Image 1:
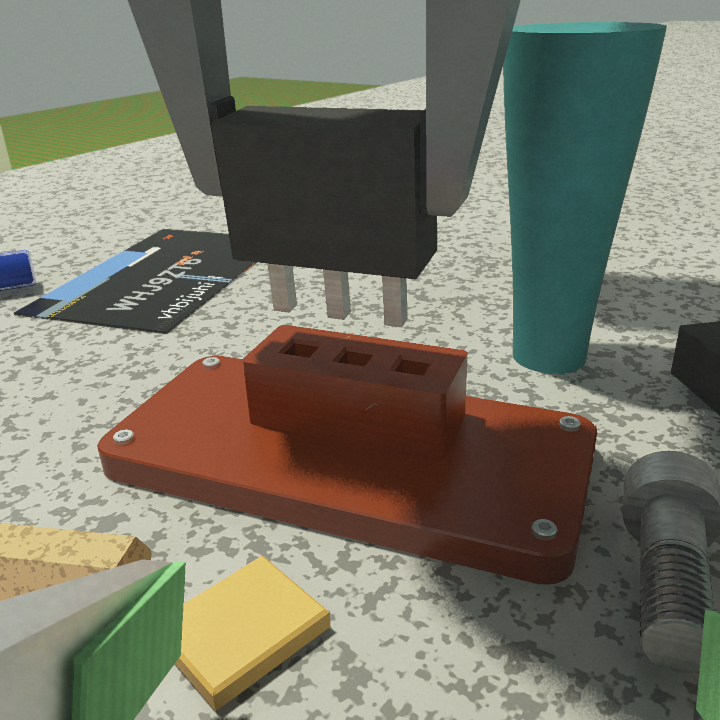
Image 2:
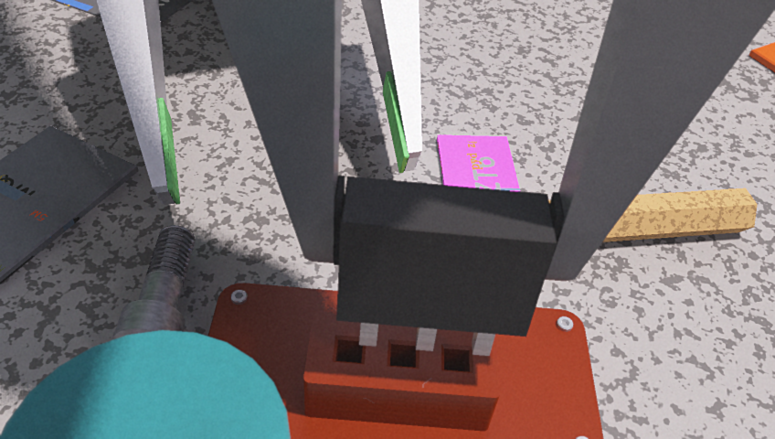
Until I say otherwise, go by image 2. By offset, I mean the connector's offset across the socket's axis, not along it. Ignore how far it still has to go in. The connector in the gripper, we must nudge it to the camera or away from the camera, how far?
Away from the camera, 1.6 mm.

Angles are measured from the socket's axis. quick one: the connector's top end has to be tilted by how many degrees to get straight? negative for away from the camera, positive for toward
+4°

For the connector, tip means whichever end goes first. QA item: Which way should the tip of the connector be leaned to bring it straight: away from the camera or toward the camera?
The tip should be leaned 4° away from the camera.

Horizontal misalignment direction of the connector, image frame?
right
